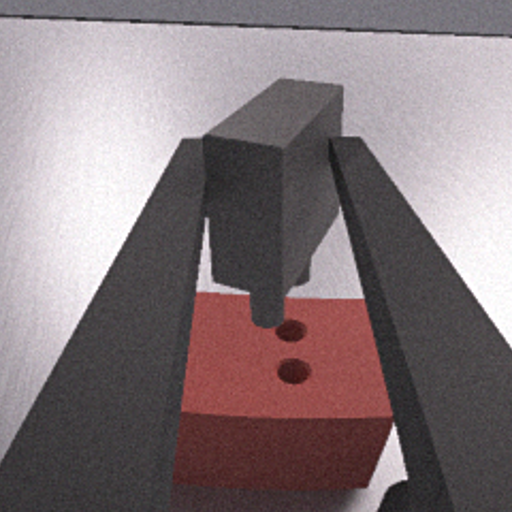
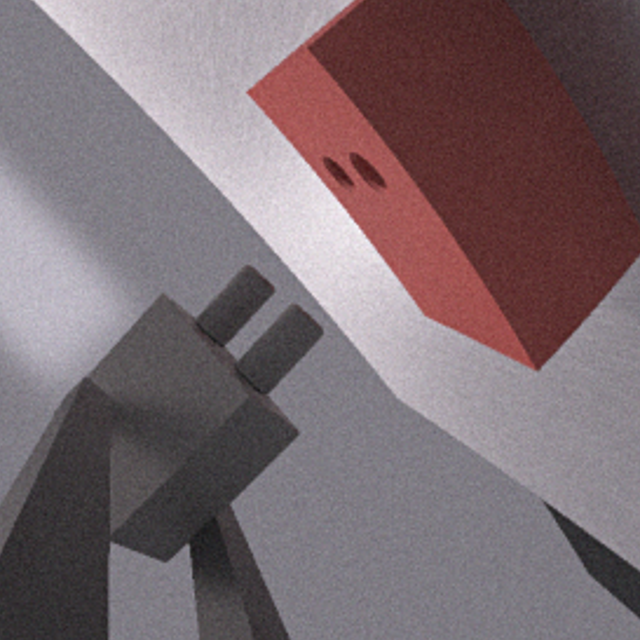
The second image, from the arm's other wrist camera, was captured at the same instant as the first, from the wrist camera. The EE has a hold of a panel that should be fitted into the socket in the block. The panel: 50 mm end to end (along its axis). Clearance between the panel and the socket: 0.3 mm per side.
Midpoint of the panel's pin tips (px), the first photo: (281, 298)
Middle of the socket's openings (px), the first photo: (291, 350)
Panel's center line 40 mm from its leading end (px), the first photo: (281, 150)
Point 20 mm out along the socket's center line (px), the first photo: (300, 297)
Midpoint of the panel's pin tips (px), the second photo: (284, 295)
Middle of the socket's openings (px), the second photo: (353, 174)
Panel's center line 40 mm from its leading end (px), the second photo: (138, 450)
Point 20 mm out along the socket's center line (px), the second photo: (280, 240)
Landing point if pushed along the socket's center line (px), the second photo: (389, 199)
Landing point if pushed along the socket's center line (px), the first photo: (270, 371)
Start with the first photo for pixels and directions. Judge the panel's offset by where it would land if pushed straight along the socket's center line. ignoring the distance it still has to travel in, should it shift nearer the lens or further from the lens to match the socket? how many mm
further from the lens, 10 mm
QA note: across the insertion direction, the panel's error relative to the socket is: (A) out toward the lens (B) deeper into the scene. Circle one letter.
A
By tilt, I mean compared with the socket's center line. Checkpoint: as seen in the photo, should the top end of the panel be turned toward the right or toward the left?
right
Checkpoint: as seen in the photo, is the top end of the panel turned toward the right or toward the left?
left
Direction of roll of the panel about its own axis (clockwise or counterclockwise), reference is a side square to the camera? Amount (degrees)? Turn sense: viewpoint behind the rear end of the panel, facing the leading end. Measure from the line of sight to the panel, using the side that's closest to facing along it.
Clockwise, 23 degrees
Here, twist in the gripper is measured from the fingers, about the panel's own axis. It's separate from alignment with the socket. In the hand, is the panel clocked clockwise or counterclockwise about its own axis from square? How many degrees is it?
Clockwise, 25 degrees
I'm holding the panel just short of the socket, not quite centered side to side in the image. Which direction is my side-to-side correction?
Rightward.
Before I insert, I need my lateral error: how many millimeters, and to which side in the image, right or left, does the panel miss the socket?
5 mm, left
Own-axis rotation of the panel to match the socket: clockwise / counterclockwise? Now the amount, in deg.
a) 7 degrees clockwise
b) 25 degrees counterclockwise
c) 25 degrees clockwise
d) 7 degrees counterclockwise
b
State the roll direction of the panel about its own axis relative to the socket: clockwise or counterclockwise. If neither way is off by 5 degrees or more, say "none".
Clockwise
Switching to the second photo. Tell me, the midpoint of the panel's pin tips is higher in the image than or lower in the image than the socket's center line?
Lower
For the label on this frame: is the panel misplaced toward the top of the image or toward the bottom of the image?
Bottom
